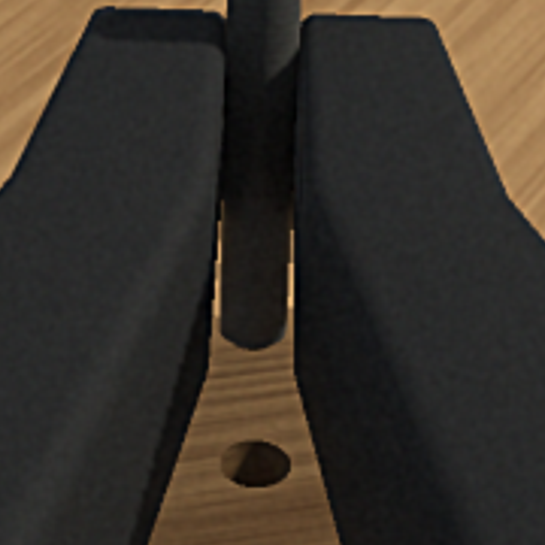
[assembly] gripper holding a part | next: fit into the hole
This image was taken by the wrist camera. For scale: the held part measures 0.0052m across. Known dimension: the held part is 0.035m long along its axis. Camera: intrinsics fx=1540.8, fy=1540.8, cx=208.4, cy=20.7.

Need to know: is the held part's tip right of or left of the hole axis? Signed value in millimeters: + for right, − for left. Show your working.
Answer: Tip at (252, 337), hole at (255, 463)
Gap along the axis ≈ 12.6 mm
Pushed straight in, it lands at (247, 471)
Its miss has a component of 6.9 px left
Scale that way ≈ 12.63 px/mm
Offset = 6.9 / 12.63 = 0.5 mm
=> -0.5
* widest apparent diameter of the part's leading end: 46 px
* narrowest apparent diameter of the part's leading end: 26 px
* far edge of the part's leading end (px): (252, 324)
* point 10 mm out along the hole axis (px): (258, 359)
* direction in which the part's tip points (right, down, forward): [-0.02, 0.92, 0.39]
